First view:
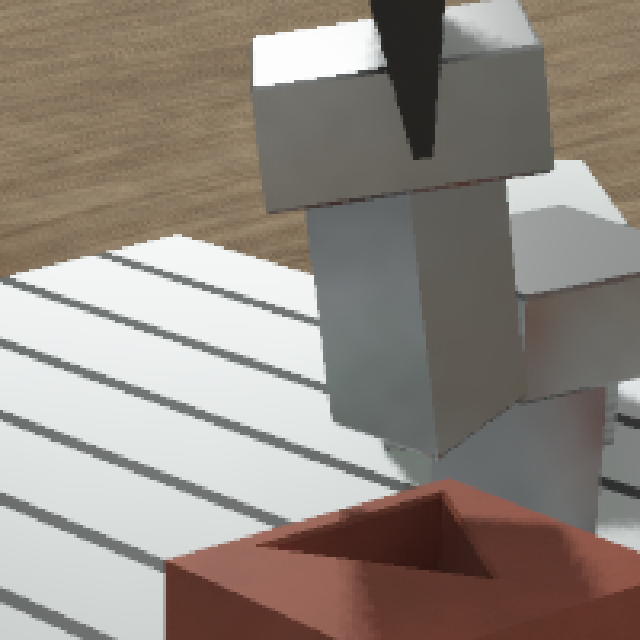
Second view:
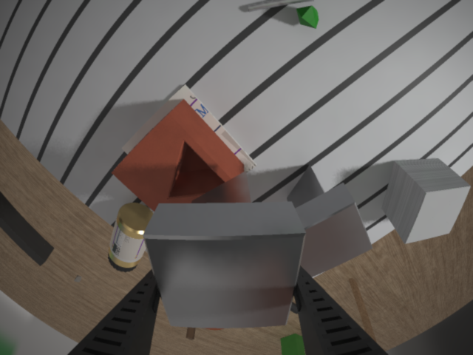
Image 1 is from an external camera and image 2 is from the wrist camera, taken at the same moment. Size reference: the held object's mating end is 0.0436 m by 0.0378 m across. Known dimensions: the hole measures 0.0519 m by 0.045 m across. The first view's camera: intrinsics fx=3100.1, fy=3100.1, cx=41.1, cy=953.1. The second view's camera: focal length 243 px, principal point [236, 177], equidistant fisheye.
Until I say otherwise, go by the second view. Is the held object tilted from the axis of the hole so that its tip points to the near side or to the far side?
far side
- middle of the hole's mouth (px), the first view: [399, 537]
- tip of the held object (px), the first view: [432, 428]
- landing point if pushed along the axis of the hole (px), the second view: [228, 187]
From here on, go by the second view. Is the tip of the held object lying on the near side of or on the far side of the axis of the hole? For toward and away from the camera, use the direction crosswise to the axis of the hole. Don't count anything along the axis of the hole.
far side
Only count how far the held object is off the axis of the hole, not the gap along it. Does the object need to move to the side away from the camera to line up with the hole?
No
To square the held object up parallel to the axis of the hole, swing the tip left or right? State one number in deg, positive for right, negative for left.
0
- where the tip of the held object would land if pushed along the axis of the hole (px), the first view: [429, 496]
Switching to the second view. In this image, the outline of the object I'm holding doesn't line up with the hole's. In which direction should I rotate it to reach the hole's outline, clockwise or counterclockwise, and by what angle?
Counterclockwise, 39°.
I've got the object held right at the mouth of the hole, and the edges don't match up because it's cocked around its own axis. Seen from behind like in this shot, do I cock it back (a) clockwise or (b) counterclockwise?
b
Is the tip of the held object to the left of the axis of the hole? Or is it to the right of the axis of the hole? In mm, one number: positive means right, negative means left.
+26.7
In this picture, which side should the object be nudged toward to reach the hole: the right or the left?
It should be nudged toward the left.
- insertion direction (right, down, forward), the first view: [0.02, 0.88, 0.47]
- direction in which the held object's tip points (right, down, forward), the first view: [0.16, 0.89, 0.43]
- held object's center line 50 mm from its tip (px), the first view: [407, 202]
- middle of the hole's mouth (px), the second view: [194, 178]
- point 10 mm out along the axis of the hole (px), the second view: [192, 185]
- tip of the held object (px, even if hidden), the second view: [227, 199]
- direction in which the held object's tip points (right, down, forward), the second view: [-0.02, -0.38, 0.92]
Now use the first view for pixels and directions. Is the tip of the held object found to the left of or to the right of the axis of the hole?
right
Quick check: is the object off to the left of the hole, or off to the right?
It's off to the right.
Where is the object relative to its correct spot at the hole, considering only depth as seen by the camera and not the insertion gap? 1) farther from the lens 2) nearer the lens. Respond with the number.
1
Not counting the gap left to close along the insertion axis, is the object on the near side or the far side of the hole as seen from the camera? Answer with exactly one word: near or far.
far
